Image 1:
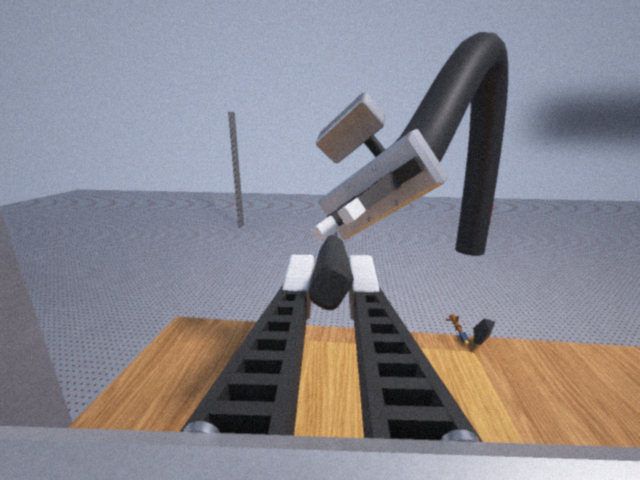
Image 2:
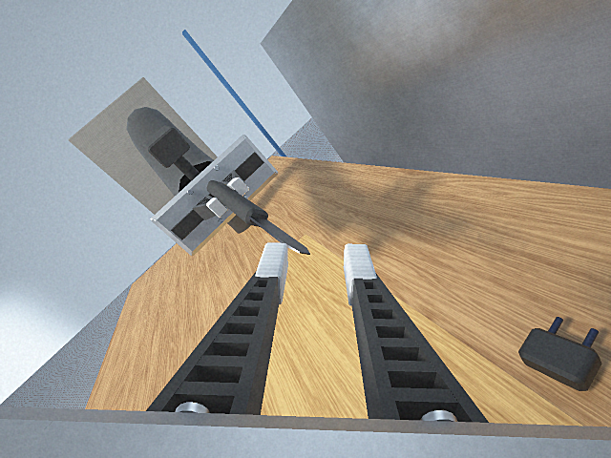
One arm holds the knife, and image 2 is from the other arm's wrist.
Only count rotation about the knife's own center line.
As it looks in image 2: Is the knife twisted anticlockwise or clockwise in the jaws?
anticlockwise
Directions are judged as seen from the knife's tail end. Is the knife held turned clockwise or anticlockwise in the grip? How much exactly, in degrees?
31° clockwise
